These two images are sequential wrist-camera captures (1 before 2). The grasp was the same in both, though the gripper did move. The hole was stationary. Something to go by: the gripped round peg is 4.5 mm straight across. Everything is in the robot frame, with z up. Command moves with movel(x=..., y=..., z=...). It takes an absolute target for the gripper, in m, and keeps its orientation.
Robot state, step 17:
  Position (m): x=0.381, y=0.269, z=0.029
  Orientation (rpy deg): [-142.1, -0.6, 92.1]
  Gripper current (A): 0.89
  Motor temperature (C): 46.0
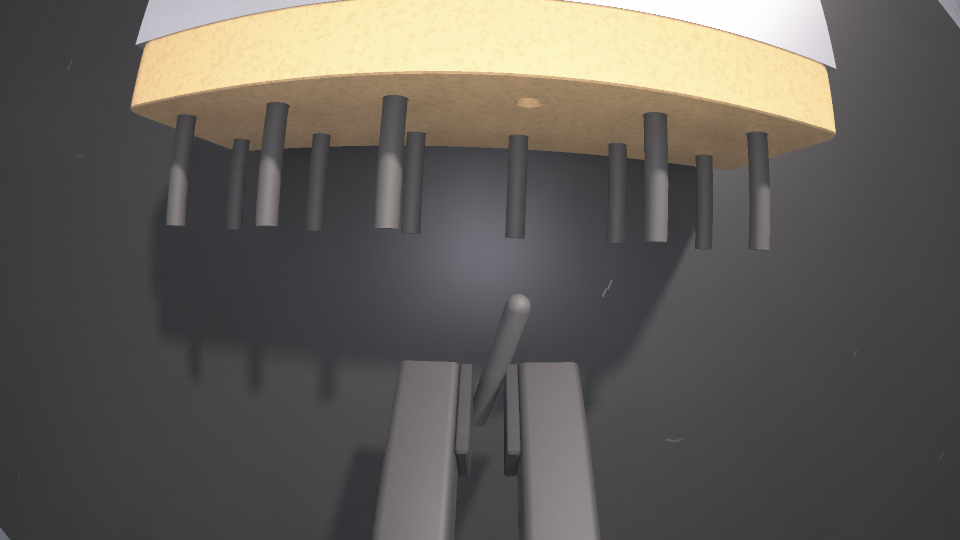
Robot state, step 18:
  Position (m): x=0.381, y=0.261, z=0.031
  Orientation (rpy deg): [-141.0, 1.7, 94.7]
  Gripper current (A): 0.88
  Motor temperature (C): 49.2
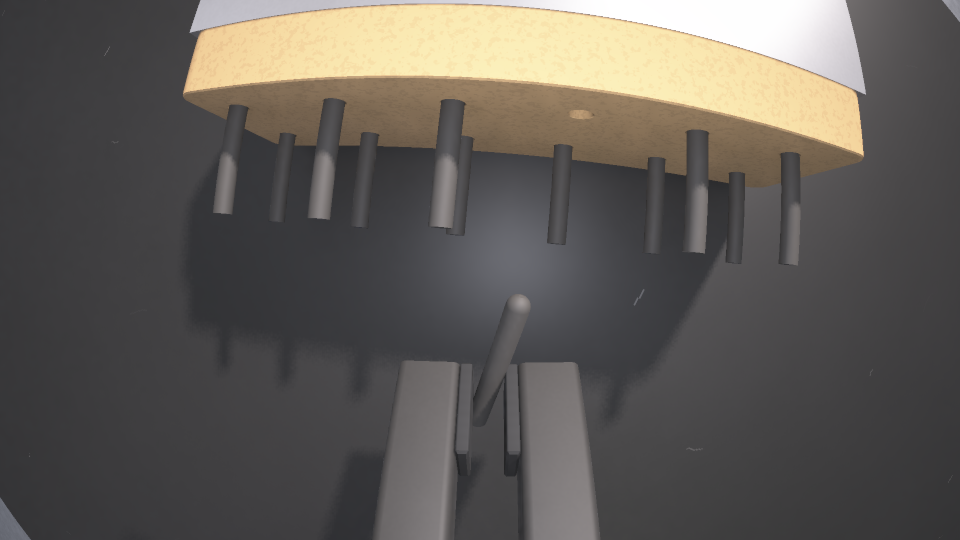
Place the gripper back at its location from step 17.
movel(x=0.381, y=0.269, z=0.029)
